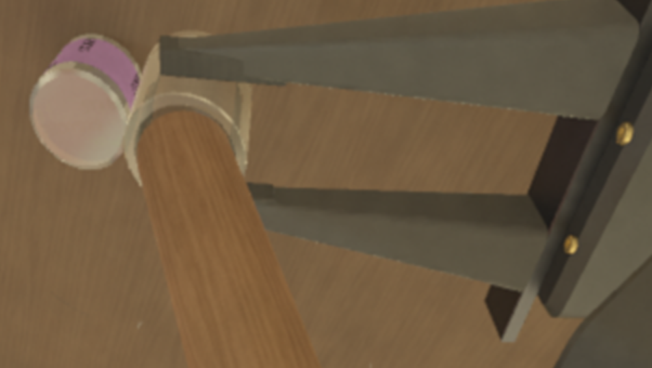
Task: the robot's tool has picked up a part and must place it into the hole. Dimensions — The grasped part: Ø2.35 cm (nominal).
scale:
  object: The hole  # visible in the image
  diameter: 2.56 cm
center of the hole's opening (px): (185, 156)
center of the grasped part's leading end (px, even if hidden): (183, 154)
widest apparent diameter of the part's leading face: 79 px
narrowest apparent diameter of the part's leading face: 75 px
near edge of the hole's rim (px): (195, 107)
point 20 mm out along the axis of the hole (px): (177, 199)
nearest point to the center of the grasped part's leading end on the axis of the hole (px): (184, 162)
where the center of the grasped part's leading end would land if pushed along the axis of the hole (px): (184, 148)
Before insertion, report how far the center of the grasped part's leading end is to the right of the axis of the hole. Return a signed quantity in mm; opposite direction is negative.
-0.6
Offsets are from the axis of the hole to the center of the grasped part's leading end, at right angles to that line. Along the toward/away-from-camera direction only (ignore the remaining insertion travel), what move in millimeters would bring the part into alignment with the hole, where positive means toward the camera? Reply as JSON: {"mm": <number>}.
{"mm": -1.9}
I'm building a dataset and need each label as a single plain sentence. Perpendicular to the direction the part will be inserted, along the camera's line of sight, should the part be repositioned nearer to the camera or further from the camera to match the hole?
It should be repositioned further from the camera.
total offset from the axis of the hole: 2.0 mm
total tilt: 15.4°
